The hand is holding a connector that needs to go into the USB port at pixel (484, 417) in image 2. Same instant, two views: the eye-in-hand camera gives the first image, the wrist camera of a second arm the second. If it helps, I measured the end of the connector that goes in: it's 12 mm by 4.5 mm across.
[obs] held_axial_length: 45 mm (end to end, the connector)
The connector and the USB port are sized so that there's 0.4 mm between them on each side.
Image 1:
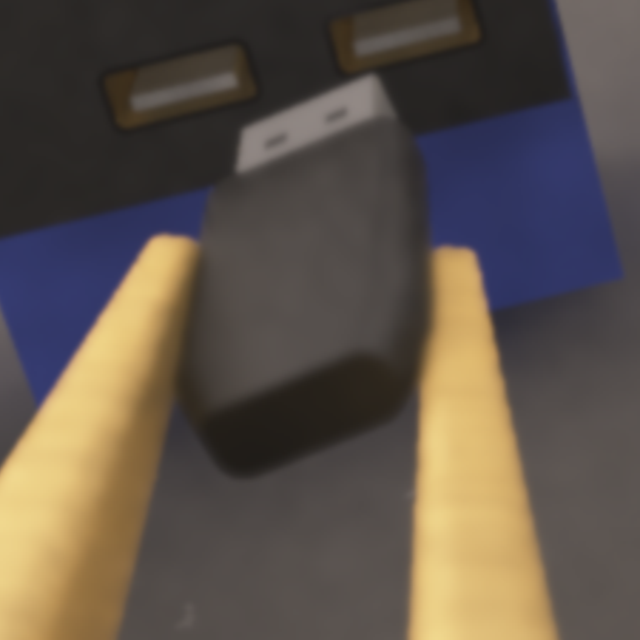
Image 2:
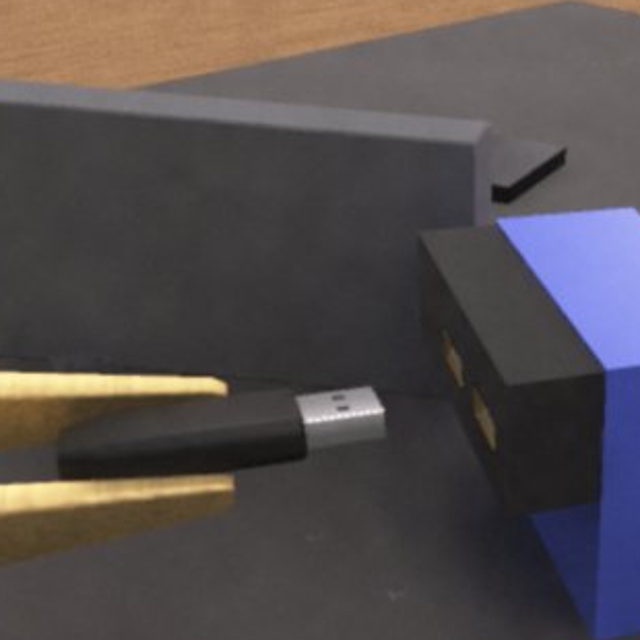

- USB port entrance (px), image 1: (404, 30)
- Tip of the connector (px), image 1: (320, 123)
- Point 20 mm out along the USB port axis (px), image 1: (409, 118)
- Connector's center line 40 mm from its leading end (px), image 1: (305, 375)
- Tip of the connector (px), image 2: (379, 411)
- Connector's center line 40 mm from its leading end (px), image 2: (97, 451)
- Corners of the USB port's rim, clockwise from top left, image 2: (474, 384), (494, 423), (495, 452), (474, 412)
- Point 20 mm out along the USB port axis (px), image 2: (353, 437)
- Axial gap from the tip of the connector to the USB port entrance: 15 mm
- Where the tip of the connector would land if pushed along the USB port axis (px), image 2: (472, 397)
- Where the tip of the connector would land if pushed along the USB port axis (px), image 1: (323, 57)
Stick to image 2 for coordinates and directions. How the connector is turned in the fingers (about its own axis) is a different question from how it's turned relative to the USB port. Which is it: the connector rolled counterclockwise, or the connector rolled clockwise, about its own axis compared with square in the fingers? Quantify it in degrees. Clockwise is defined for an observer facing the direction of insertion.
Counterclockwise, 26 degrees
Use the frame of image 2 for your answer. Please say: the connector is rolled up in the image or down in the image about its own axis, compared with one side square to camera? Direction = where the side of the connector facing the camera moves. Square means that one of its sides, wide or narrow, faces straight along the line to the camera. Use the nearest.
Down
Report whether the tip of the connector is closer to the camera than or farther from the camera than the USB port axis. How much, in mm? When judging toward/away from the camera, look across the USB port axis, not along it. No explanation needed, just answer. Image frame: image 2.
Farther, 7 mm
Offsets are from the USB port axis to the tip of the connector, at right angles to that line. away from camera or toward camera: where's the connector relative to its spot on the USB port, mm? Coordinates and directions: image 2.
away from camera, 7 mm
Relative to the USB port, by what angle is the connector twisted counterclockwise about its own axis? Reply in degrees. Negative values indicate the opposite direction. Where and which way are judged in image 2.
10
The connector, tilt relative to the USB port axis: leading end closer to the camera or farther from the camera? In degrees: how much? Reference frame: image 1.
0 degrees
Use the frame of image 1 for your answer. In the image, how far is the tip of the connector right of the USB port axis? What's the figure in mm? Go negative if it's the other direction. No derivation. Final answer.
-7
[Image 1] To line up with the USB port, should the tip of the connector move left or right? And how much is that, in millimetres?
Right, 7 mm
